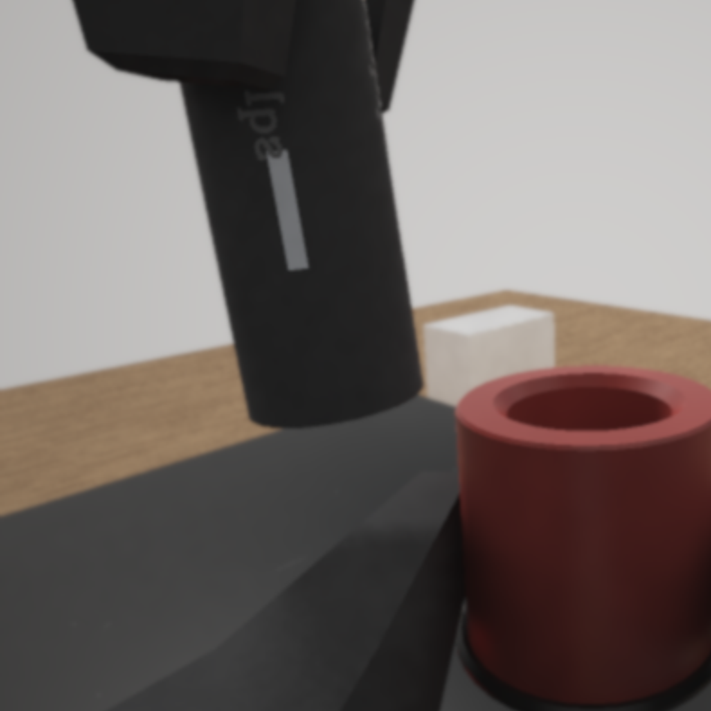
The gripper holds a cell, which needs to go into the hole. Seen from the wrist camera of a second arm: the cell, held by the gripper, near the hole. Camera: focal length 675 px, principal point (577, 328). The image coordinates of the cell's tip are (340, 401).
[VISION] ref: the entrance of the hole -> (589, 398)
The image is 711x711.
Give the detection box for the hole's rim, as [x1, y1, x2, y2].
[506, 375, 672, 426]

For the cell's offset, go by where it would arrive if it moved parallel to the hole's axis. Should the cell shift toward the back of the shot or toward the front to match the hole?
Toward the back

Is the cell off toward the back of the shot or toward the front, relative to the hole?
Toward the front

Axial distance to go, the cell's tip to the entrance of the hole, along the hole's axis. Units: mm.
3 mm

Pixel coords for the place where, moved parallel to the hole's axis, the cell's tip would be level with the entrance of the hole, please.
(342, 424)

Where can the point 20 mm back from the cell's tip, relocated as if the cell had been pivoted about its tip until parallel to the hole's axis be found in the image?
(324, 217)

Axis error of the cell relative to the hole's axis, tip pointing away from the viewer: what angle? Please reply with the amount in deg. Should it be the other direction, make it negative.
-1

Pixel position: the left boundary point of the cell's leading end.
(253, 414)

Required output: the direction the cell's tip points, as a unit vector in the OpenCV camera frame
[0.10, 0.98, 0.20]
